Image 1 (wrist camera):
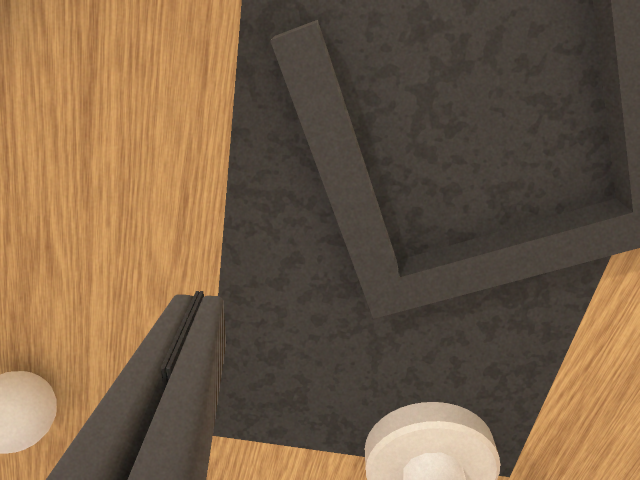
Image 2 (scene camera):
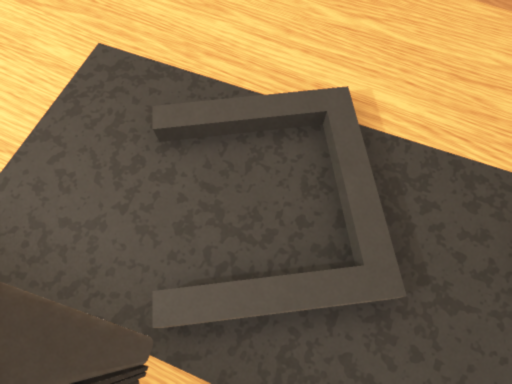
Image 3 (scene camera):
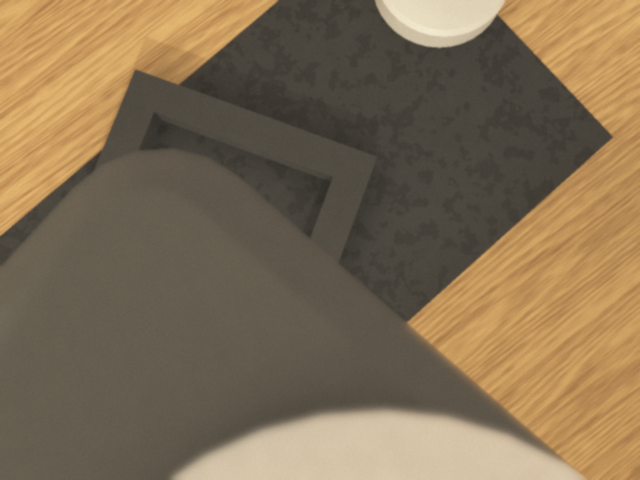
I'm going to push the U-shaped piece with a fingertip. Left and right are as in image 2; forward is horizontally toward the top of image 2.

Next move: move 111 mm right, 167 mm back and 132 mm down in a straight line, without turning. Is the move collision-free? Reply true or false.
true
